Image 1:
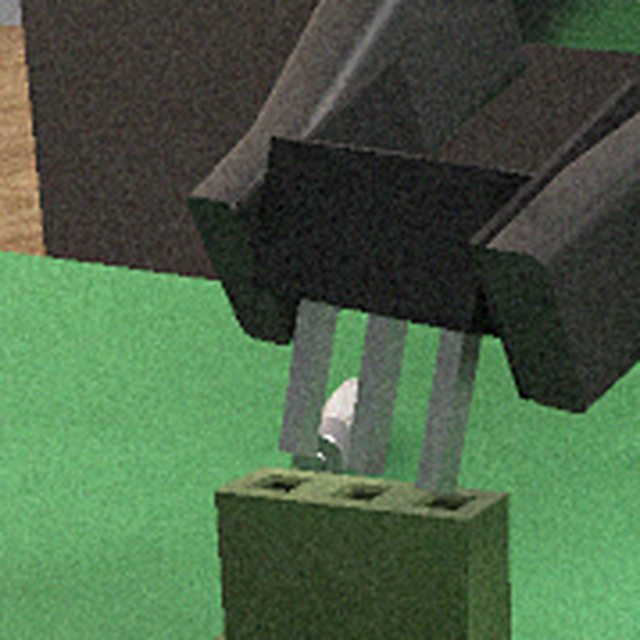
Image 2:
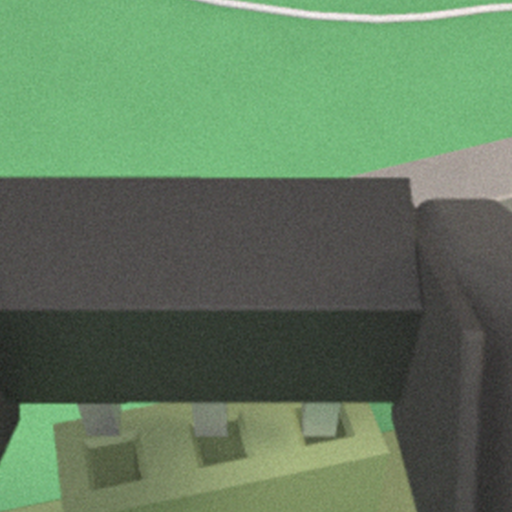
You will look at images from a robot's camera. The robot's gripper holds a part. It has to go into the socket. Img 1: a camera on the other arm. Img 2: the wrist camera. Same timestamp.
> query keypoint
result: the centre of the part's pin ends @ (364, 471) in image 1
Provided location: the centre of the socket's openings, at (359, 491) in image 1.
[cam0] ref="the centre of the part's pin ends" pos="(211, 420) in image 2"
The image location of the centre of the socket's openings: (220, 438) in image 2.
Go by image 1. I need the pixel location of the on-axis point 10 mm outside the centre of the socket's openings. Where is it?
(356, 414)

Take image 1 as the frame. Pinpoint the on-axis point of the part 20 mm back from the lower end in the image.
(389, 311)

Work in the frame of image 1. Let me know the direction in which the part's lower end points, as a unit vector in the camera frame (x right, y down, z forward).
[-0.15, 0.95, 0.28]

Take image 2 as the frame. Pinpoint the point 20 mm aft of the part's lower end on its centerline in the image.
(205, 339)

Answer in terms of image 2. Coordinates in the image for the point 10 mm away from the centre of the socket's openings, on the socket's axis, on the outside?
(223, 382)

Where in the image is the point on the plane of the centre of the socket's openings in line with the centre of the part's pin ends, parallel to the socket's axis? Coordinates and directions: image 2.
(211, 436)

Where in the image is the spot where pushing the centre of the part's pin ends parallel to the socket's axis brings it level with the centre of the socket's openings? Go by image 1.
(364, 493)

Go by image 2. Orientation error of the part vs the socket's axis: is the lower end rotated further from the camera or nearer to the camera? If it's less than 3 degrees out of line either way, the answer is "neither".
further

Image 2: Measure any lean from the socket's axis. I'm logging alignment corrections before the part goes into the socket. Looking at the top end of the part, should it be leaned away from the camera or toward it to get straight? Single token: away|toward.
away

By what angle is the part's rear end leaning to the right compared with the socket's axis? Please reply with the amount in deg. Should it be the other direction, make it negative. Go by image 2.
-2

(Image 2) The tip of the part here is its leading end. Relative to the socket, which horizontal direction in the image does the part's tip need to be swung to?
Left

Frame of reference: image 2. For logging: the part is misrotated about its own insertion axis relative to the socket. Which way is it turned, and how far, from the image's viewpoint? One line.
clockwise 15 degrees

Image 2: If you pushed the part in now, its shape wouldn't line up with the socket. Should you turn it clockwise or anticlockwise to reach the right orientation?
Turn it anticlockwise.

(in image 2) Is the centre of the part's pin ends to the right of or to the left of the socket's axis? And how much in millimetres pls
1.1 mm left

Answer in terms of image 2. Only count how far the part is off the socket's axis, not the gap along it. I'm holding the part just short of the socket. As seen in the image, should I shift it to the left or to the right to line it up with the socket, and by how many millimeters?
To the right, 1.1 mm

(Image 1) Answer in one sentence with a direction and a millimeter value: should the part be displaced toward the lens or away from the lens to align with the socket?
It should be displaced 0.9 mm away from the lens.

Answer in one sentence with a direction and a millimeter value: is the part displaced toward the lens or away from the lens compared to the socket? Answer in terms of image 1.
It is displaced 0.9 mm toward the lens.
